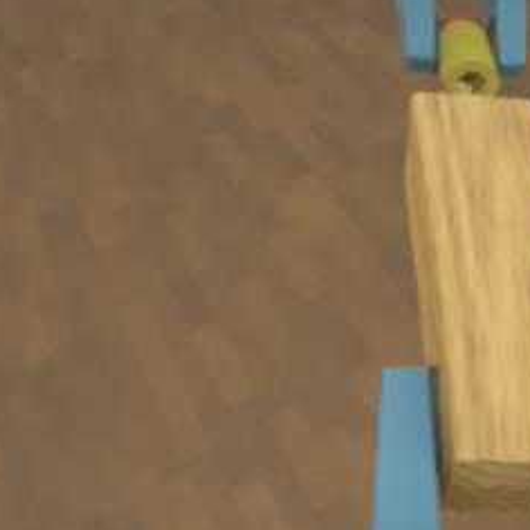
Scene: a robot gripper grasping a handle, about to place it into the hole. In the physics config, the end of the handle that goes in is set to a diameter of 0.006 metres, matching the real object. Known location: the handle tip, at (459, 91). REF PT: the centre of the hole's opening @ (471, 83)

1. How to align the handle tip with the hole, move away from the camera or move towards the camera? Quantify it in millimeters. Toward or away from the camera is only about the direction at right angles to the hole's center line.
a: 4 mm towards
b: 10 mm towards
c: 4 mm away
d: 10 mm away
c
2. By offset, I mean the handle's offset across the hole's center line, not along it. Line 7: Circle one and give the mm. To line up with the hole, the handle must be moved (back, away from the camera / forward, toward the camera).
Back, away from the camera, 4 mm
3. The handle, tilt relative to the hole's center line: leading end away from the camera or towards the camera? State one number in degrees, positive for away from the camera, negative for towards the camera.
0
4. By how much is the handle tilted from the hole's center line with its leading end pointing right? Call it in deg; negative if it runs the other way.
1
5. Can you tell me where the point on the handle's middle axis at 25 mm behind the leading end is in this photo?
(470, 158)
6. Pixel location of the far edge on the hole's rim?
(473, 94)
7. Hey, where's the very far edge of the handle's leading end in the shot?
(462, 101)
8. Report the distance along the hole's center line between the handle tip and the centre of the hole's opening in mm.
8 mm
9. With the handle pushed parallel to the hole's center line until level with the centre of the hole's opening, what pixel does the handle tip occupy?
(456, 74)
